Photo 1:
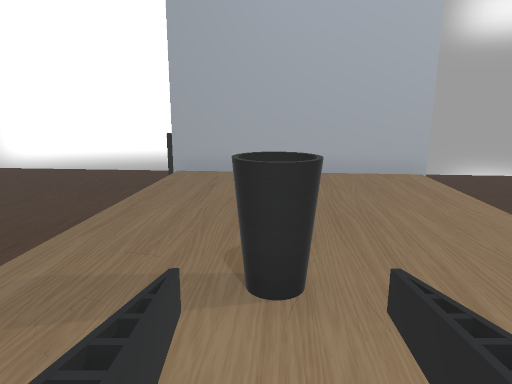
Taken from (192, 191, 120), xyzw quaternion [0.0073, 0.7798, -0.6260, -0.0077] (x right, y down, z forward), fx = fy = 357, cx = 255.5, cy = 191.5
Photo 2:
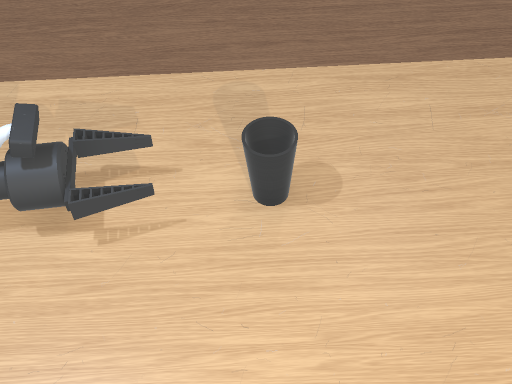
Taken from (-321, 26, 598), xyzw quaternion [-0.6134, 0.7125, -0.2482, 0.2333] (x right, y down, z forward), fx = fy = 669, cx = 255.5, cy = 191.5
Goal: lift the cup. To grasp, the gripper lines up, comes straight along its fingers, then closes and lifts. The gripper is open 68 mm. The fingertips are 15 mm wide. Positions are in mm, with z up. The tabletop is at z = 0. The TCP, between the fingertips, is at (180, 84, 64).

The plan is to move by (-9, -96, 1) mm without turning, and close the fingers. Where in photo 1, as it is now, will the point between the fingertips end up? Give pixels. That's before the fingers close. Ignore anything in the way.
(283, 208)

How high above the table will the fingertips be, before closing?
65 mm

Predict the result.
The fingers miss it, and close on air.

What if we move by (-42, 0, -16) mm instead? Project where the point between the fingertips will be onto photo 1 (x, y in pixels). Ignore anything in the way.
(408, 333)

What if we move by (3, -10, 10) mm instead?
(274, 249)

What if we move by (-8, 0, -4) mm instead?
(310, 300)

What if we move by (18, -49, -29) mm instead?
(235, 296)
